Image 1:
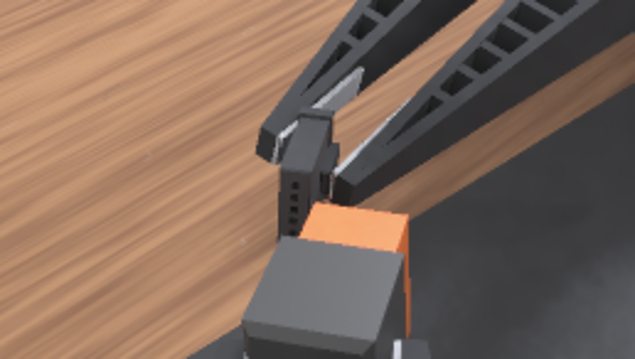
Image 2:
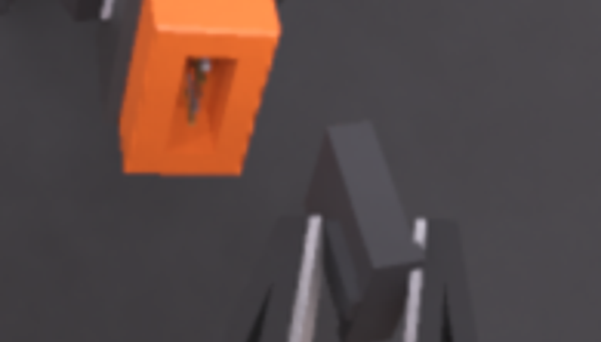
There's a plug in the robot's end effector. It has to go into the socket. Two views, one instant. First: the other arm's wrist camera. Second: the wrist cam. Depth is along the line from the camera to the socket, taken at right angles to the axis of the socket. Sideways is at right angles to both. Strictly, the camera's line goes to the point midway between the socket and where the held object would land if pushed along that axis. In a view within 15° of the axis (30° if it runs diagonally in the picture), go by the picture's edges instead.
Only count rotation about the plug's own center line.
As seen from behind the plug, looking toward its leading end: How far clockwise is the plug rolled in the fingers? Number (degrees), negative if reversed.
15.9

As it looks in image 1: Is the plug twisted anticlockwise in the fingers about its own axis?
Yes
